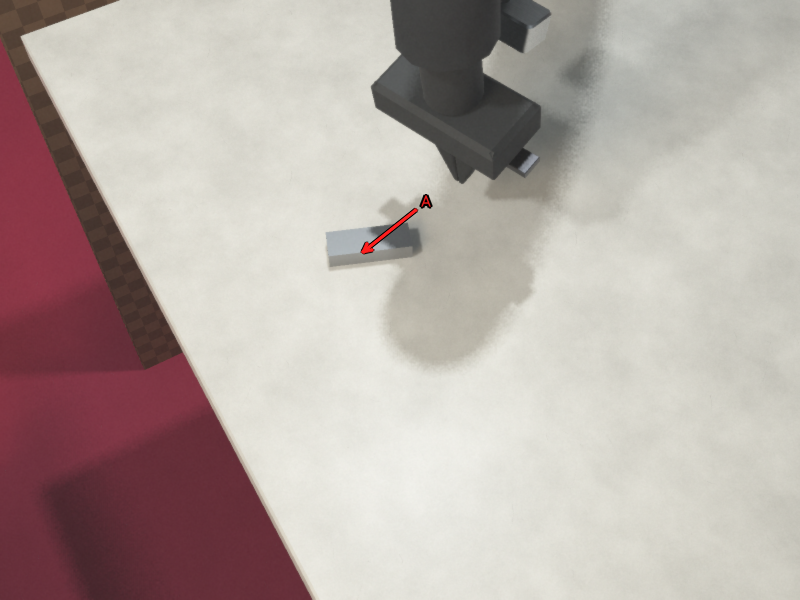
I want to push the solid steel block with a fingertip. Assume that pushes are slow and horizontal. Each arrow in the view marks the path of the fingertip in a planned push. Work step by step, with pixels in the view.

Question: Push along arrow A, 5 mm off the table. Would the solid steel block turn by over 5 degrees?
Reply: Center of mass: (368, 244)
Path: (415, 210) to (363, 251)
Looking along the push, its line passes 1 mm left of the center of mass.
The fingertip meets that side 53° from head-on, so it slides along it, and the force ends up left of the center of mass.
That turns it clockwise.
Answer: Yes.
